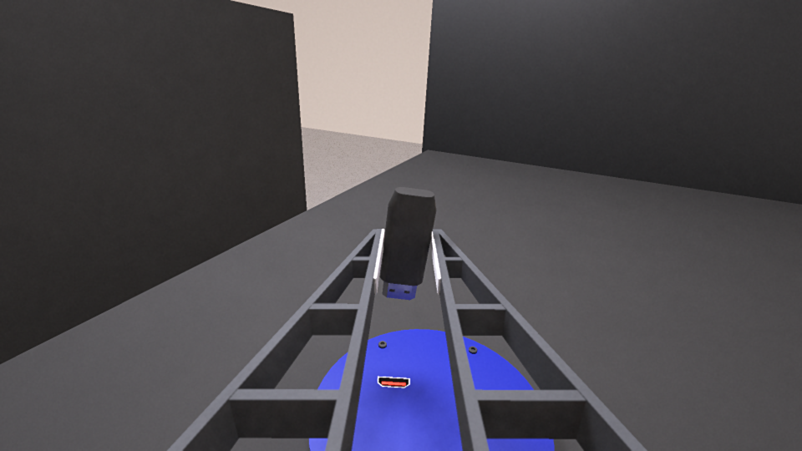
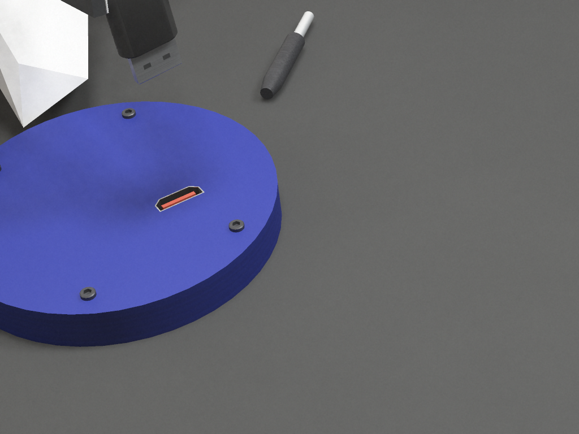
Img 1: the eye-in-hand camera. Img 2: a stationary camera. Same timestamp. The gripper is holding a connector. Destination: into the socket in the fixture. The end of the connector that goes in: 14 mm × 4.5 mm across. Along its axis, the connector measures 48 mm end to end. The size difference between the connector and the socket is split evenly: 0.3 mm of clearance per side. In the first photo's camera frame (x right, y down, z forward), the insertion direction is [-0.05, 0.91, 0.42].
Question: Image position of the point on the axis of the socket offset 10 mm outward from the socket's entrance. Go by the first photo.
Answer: [394, 366]
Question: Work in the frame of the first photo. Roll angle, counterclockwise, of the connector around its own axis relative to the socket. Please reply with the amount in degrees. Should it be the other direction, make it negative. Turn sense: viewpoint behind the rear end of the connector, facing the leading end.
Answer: +1
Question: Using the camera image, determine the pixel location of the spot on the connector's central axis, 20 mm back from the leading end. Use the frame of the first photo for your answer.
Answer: [404, 256]
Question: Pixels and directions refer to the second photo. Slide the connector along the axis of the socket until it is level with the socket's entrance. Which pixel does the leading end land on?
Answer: [182, 202]
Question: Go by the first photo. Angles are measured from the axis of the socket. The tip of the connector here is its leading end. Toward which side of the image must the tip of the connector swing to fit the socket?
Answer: Right
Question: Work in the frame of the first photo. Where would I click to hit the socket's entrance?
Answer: [393, 382]
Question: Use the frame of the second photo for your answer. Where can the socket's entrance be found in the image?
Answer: [178, 197]
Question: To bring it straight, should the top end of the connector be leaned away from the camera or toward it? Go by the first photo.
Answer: Lean it 4 degrees away from the camera.
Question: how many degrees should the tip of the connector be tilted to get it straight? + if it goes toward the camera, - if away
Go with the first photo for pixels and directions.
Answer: +4°
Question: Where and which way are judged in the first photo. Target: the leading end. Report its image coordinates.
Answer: [398, 295]
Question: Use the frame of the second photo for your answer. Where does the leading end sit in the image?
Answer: [157, 71]
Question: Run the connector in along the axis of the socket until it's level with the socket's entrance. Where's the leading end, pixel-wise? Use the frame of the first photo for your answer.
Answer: [394, 377]
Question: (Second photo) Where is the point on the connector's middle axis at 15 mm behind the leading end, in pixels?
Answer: [142, 25]
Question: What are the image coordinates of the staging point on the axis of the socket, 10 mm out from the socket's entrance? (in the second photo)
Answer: [173, 171]
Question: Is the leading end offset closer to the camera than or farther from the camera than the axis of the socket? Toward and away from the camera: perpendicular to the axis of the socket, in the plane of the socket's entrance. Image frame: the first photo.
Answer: farther
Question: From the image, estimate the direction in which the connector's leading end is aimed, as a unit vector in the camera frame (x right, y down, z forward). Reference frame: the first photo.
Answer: [-0.13, 0.86, 0.49]
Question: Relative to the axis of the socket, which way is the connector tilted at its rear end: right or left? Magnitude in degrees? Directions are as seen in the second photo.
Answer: 6 degrees left
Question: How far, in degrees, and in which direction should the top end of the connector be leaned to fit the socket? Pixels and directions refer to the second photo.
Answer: 6° to the right
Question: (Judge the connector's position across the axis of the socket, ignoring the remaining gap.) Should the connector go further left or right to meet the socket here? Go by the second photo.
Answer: left
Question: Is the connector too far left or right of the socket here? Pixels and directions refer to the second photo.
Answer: right
